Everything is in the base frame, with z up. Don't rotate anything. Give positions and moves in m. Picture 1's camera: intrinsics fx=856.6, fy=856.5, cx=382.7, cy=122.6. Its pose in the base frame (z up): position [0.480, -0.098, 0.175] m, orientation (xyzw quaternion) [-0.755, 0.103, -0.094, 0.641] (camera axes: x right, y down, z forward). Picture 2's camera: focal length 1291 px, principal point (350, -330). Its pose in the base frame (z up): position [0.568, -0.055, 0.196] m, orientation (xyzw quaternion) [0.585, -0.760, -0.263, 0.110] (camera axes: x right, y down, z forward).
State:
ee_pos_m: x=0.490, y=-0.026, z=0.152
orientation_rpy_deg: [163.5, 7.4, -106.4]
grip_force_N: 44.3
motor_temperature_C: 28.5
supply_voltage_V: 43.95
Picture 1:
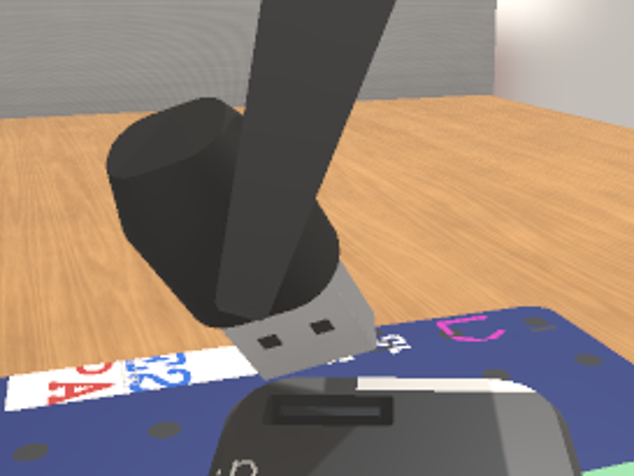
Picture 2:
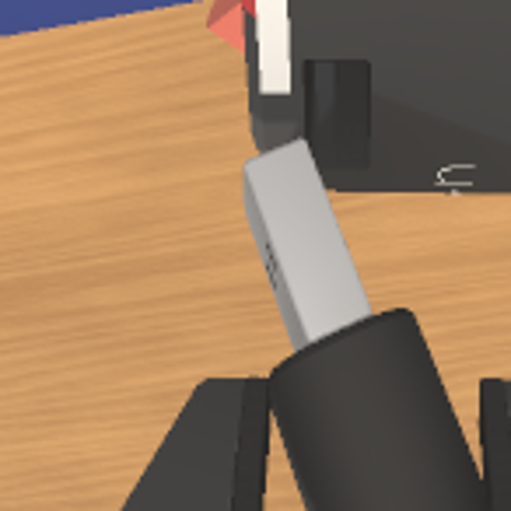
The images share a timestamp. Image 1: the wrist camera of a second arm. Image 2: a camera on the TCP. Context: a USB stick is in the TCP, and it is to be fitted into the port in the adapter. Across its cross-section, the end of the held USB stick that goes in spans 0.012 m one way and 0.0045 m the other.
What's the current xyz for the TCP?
x=0.490, y=-0.026, z=0.152
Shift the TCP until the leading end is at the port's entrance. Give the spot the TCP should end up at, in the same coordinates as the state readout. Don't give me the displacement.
x=0.490, y=-0.030, z=0.147
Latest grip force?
44.3 N
